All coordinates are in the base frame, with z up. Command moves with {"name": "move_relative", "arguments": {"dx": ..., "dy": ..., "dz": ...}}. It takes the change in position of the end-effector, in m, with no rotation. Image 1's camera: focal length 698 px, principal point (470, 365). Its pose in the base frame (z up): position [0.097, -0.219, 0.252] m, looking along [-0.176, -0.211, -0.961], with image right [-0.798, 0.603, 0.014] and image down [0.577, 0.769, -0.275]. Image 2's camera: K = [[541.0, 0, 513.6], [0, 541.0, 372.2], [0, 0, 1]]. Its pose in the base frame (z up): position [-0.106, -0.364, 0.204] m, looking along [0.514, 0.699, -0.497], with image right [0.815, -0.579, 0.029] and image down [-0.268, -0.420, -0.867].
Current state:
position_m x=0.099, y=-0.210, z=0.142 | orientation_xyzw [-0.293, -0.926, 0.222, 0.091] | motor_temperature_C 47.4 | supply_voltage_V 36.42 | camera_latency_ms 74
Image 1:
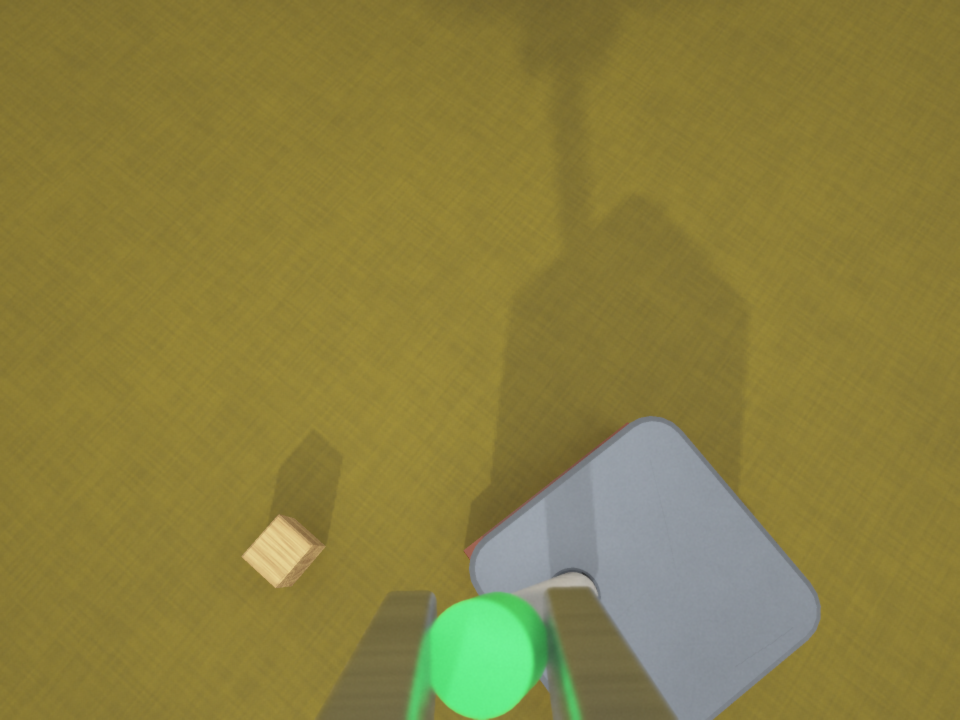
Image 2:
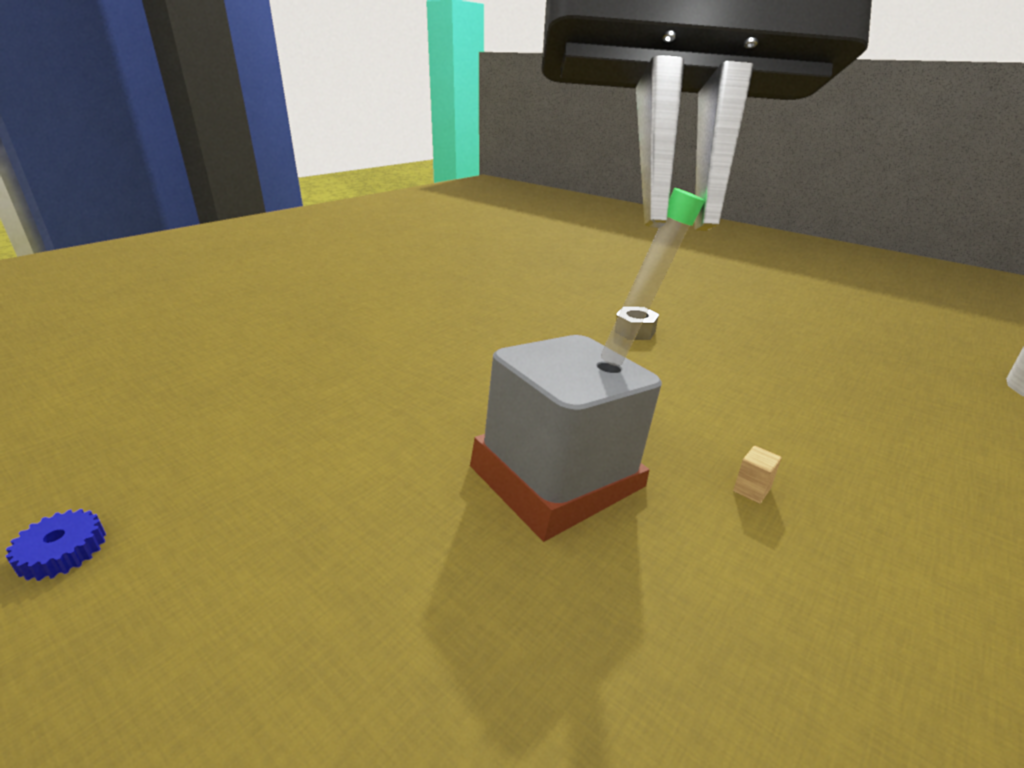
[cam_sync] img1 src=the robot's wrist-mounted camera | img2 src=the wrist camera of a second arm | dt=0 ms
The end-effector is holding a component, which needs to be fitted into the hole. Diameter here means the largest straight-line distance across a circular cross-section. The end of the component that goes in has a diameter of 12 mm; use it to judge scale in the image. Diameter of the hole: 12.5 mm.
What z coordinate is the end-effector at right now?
0.142 m
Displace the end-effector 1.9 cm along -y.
{"name": "move_relative", "arguments": {"dx": 0.000, "dy": -0.019, "dz": 0.000}}
